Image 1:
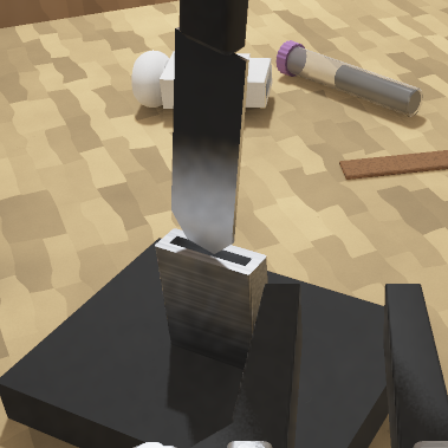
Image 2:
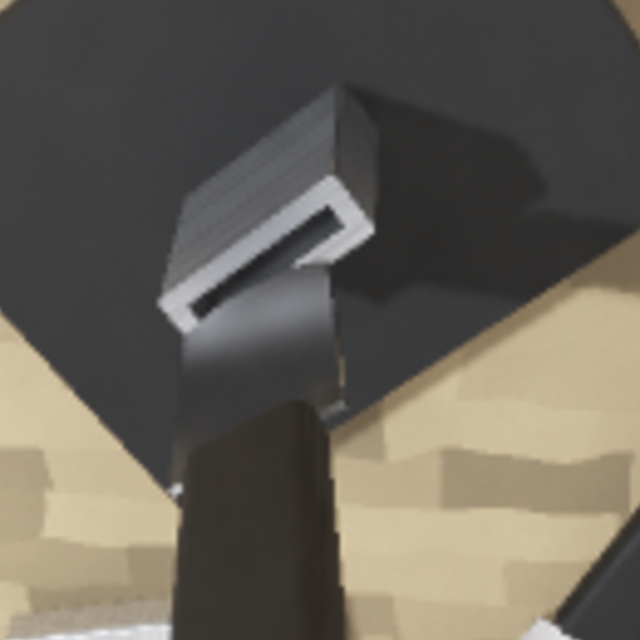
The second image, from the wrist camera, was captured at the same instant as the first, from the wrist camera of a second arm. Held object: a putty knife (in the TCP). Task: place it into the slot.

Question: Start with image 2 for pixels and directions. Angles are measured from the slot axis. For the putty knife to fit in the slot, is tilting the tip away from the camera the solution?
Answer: No

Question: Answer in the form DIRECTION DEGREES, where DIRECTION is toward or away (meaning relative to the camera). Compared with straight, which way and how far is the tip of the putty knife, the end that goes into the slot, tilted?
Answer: away 7.5

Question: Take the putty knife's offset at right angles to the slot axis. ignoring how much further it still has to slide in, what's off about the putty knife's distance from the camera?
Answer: it's too far

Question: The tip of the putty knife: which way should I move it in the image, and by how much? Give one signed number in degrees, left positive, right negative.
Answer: -2.9°

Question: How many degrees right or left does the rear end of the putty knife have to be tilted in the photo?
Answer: 2.9° left.

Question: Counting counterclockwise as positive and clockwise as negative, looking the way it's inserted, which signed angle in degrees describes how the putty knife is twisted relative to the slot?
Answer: -9.4°

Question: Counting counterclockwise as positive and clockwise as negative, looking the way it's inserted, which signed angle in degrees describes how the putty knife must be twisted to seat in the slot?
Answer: 9.4°

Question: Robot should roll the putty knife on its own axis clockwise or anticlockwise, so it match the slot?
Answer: anticlockwise
